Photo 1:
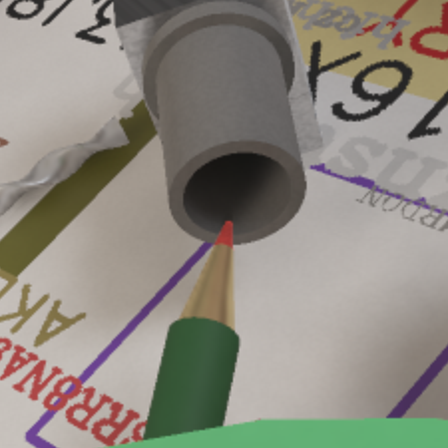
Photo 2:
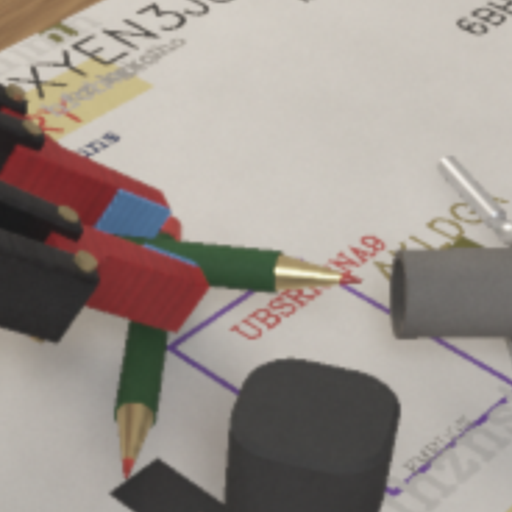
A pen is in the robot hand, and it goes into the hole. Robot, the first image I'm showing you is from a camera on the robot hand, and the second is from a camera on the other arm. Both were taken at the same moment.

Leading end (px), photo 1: [229, 222]
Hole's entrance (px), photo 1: [237, 195]
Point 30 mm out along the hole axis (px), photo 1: [262, 353]
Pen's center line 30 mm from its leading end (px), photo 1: [186, 414]
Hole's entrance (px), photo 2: [397, 294]
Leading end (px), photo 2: [362, 280]
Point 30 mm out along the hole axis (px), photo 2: [261, 296]
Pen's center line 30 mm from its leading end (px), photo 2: [228, 267]
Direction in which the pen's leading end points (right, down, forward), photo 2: [0.96, 0.14, -0.25]
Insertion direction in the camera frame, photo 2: [1.00, -0.02, 0.04]
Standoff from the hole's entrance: 8.0 mm
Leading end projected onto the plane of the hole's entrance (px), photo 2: [398, 280]
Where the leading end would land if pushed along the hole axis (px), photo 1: [223, 183]

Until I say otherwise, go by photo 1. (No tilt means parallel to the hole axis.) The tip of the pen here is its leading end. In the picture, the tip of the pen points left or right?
right

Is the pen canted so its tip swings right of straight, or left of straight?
Right

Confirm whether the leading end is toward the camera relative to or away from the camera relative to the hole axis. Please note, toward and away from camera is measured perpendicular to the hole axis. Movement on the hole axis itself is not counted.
Toward

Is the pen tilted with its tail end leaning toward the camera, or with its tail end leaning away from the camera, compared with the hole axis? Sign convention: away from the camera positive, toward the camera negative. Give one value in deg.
9

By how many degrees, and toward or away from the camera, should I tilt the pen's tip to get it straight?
9 degrees, away from the camera.

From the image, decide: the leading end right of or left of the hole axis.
Left

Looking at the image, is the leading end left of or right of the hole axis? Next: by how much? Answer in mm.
Left, 1.7 mm

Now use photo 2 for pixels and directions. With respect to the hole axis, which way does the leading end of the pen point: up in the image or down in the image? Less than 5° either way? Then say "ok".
Down

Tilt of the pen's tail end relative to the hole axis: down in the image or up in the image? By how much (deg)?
Up, 7°
